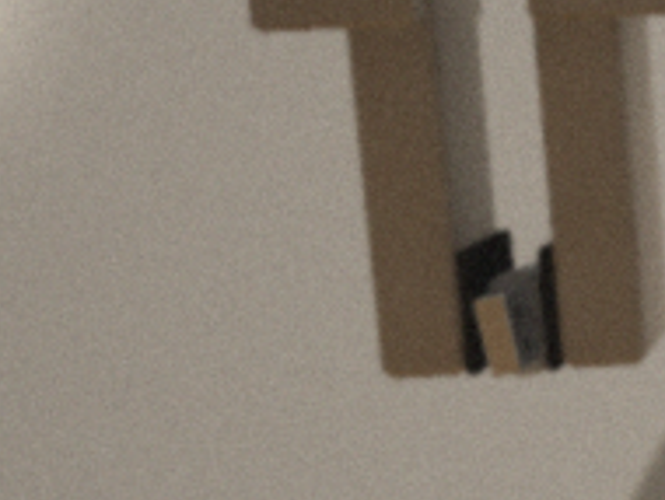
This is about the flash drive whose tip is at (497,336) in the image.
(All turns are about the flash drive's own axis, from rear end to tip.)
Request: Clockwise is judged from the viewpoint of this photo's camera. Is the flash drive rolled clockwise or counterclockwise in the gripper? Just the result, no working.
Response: counterclockwise
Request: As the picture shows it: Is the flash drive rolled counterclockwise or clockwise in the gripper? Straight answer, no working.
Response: counterclockwise
